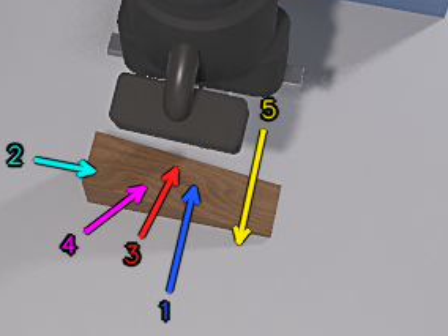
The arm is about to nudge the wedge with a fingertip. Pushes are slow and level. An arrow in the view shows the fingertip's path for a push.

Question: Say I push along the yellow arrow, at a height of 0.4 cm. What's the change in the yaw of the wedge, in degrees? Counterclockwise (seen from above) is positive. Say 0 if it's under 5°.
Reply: -37
